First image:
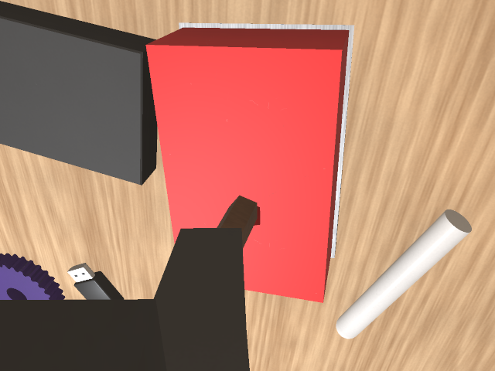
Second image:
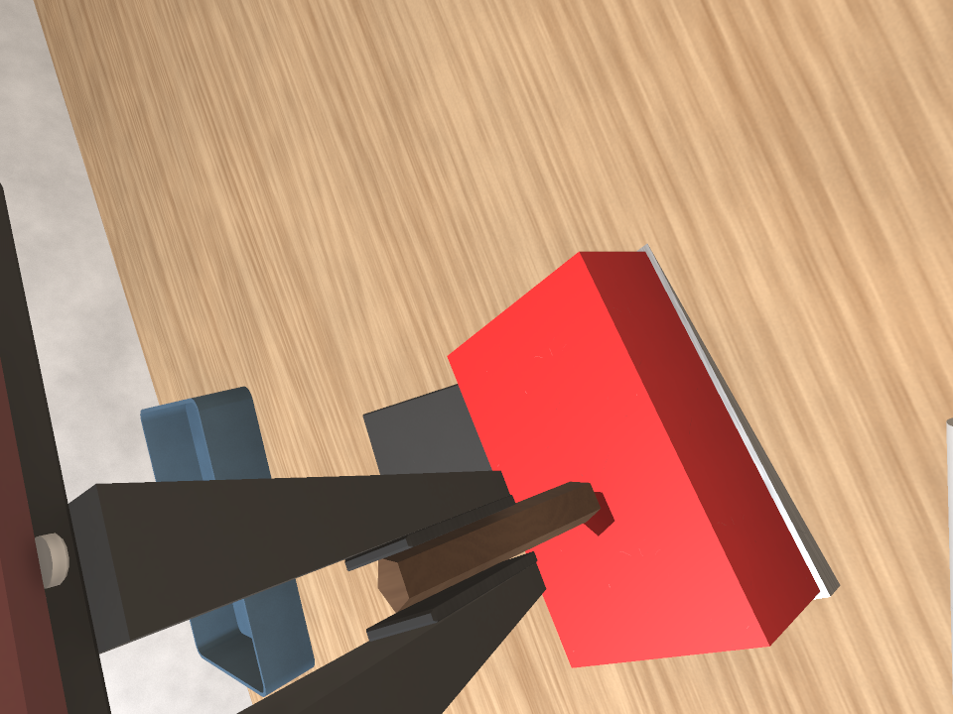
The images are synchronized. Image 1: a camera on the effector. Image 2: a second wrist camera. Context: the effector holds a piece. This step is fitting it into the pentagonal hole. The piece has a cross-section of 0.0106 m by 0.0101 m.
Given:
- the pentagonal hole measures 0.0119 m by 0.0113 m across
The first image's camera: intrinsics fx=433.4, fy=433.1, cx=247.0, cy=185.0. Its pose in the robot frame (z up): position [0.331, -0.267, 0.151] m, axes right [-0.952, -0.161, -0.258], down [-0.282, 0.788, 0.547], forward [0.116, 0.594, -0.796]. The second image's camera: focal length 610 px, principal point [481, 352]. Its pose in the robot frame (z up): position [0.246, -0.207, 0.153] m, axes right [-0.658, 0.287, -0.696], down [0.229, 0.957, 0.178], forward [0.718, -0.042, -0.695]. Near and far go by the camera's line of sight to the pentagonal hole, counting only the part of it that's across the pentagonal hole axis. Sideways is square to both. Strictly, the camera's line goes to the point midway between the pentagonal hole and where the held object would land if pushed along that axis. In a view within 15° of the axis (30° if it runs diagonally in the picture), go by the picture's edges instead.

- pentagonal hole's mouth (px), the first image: [246, 214]
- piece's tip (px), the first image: [244, 208]
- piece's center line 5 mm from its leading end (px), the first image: [240, 216]
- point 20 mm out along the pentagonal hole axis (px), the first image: [229, 248]
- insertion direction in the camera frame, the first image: [0.26, -0.48, 0.83]
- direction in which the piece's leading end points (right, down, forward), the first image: [0.27, -0.48, 0.84]
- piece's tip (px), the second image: [582, 499]
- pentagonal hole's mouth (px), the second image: [594, 511]
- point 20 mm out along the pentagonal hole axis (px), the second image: [541, 537]
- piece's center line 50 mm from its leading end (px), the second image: [423, 570]
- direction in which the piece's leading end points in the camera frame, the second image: [0.73, -0.11, 0.67]
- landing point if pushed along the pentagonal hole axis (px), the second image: [588, 497]
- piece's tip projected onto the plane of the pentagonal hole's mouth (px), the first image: [246, 205]

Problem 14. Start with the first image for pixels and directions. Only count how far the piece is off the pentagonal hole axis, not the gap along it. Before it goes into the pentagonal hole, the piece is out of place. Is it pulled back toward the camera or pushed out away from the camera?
Pulled back

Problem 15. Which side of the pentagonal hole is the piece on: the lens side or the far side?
the lens side
